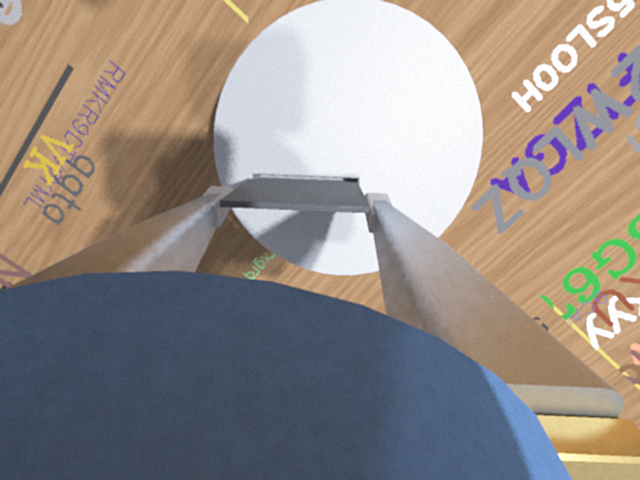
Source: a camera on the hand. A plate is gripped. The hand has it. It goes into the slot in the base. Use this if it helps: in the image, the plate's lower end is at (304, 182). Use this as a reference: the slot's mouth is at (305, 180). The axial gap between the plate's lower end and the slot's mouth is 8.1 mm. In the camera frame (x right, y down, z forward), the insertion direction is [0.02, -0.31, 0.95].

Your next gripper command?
It's lined up and straight, so slide it straight in.
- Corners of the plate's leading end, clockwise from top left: (251, 178), (358, 182), (357, 187), (251, 183)
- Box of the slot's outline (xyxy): [252, 174, 358, 187]
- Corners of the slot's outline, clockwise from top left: (252, 174), (358, 178), (358, 187), (252, 182)
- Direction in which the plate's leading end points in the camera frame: [0.02, -0.32, 0.95]
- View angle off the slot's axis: 9°
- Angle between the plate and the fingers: 10°
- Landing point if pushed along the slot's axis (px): (305, 180)
